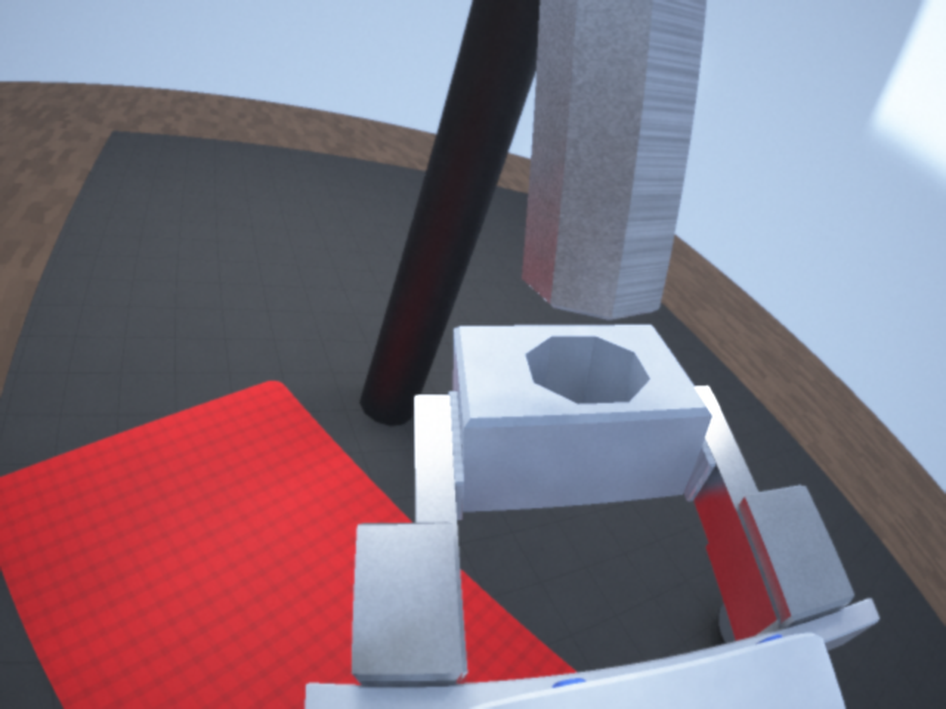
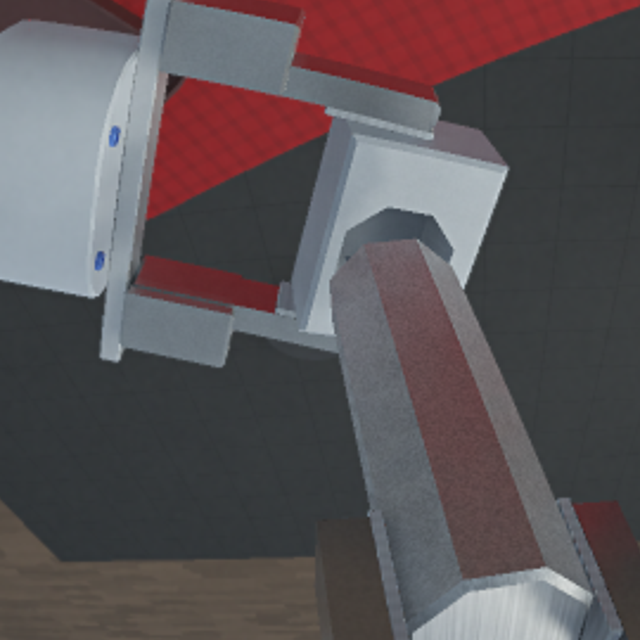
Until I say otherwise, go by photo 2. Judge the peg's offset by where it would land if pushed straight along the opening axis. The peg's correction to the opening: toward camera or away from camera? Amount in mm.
Away from camera, 6.8 mm.

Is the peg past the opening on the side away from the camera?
No

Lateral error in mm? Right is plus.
-3.4 mm

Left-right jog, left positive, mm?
-3.4 mm
